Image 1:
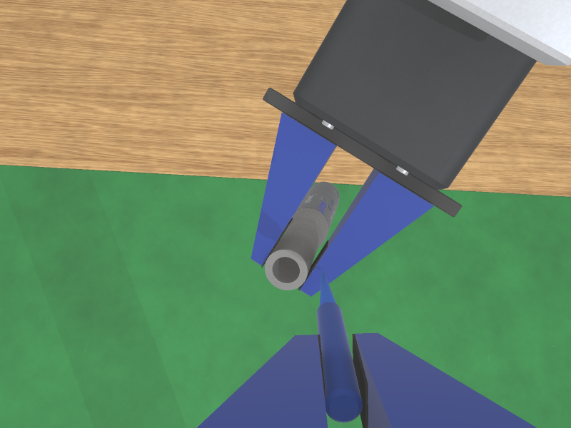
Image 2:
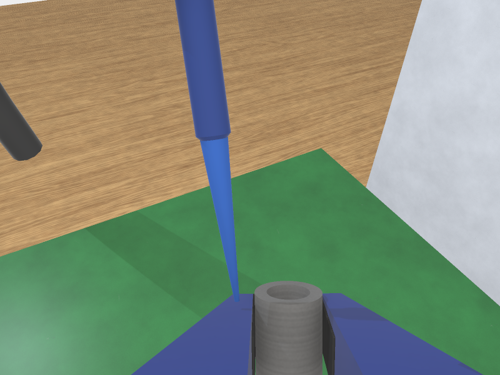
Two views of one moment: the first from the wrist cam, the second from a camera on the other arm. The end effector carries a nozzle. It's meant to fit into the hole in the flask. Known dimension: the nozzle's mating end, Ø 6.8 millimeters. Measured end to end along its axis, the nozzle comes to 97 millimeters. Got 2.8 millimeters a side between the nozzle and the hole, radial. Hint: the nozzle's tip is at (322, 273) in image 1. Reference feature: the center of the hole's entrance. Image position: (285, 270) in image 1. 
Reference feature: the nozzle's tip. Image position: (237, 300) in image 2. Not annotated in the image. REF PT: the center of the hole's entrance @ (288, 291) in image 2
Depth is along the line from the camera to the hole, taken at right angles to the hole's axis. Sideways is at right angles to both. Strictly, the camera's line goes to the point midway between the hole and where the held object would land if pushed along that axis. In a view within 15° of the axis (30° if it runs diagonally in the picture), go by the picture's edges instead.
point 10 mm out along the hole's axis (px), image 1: (281, 278)
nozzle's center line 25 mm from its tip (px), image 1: (326, 293)
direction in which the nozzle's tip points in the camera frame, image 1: [0.03, -0.19, 0.98]
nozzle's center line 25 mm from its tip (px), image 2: (224, 210)
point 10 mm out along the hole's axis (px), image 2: (288, 257)
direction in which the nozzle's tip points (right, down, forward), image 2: [0.12, 0.97, 0.22]
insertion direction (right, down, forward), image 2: [0.02, 1.00, 0.09]
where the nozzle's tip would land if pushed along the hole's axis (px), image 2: (237, 303)
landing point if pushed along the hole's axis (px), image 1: (323, 272)
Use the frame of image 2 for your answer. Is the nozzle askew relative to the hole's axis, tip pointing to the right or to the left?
right
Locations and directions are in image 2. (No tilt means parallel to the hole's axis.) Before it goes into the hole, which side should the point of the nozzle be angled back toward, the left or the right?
It should be angled back toward the left.
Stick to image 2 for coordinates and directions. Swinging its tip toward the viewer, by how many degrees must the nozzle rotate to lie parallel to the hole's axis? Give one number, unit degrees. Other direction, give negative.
8
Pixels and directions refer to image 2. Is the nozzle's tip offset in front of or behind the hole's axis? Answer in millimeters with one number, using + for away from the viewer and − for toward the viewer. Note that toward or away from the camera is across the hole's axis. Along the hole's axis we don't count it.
-8.5
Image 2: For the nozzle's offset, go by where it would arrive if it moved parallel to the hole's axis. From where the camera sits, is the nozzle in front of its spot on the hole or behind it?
in front
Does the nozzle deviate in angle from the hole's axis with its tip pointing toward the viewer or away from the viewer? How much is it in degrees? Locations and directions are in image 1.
away, 7°
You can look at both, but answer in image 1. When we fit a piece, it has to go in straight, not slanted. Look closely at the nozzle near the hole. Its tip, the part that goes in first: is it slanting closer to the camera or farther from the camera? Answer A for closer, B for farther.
B
